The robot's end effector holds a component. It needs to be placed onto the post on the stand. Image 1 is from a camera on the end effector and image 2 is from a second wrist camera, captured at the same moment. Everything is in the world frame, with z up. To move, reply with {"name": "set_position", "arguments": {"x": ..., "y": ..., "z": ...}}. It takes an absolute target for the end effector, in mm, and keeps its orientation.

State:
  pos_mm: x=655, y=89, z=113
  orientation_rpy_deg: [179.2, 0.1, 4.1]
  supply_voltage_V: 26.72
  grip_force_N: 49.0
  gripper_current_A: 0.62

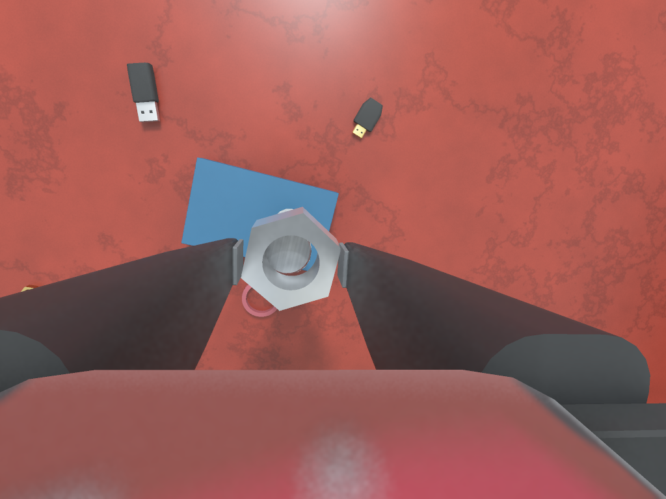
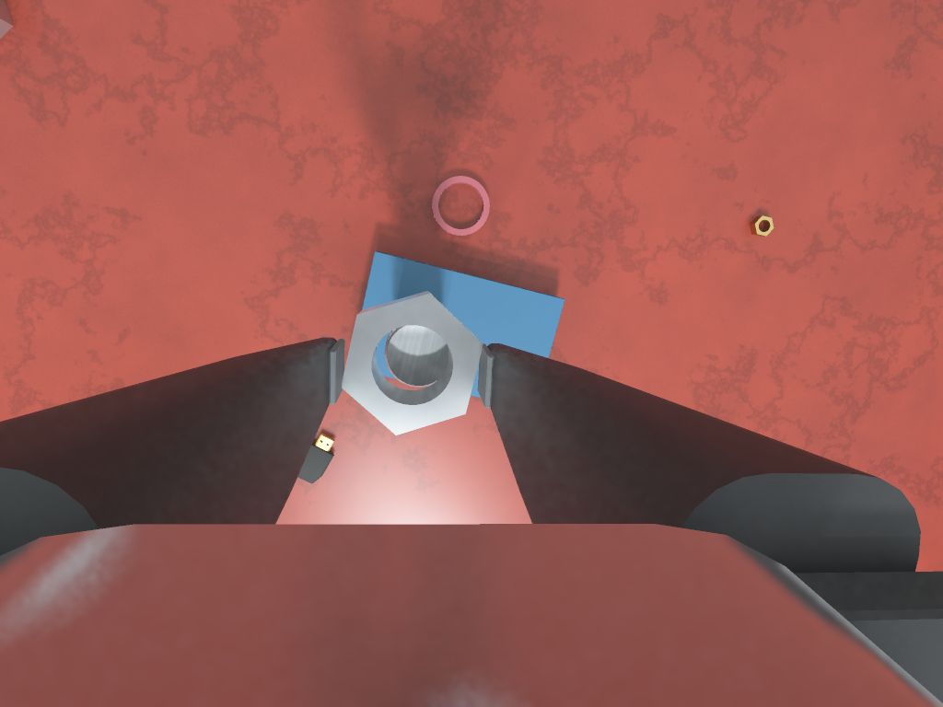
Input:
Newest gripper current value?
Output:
0.62 A
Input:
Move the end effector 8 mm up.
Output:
{"name": "set_position", "arguments": {"x": 655, "y": 89, "z": 121}}
